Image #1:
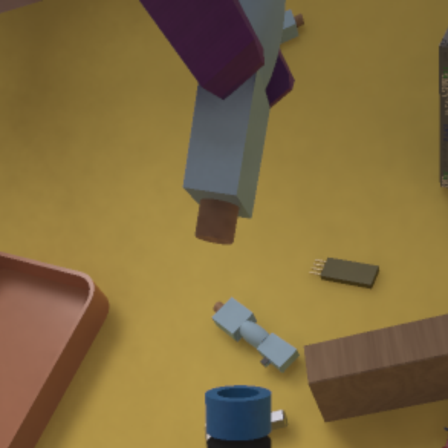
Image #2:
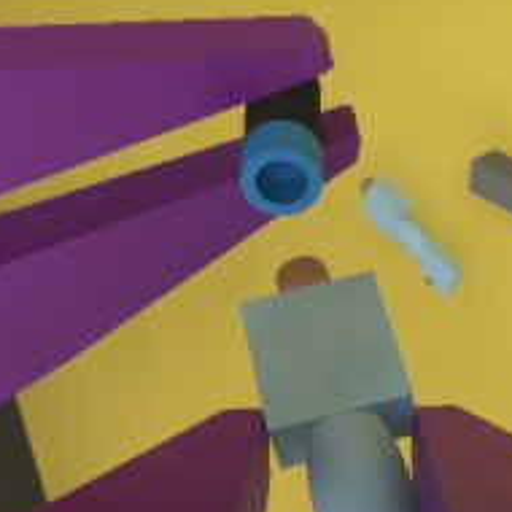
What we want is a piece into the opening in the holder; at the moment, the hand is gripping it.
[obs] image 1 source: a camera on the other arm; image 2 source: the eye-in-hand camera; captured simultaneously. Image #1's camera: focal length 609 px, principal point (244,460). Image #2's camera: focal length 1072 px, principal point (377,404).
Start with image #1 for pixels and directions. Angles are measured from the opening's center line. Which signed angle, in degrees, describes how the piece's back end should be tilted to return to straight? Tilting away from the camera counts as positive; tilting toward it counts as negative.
-9°
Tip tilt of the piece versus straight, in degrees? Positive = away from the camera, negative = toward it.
-9°
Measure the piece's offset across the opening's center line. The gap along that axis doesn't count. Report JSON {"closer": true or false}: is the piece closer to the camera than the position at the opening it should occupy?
{"closer": false}
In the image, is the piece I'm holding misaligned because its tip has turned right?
No
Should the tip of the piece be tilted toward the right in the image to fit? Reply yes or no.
yes
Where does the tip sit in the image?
(213,240)
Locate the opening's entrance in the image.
(238,392)
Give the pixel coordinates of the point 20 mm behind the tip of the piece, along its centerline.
(236,98)
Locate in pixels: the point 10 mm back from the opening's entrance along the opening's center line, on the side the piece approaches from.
(237,329)
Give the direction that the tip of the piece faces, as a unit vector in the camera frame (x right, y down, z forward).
[-0.17, 0.97, 0.19]
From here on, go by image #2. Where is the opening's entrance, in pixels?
(281,183)
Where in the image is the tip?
(301,273)
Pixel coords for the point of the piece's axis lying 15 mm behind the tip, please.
(330,379)
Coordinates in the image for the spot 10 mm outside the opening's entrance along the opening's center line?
(280,231)
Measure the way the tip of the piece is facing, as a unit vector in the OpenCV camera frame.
[-0.24, -0.80, 0.54]
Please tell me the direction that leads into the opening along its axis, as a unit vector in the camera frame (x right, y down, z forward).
[-0.05, -0.74, 0.67]
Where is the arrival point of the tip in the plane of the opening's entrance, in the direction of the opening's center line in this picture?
(301,154)
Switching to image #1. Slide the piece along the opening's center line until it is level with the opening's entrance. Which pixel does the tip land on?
(218,387)
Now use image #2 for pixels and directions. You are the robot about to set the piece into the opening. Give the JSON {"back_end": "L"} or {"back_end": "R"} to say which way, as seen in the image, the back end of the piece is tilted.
{"back_end": "R"}
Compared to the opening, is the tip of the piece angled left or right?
Left.
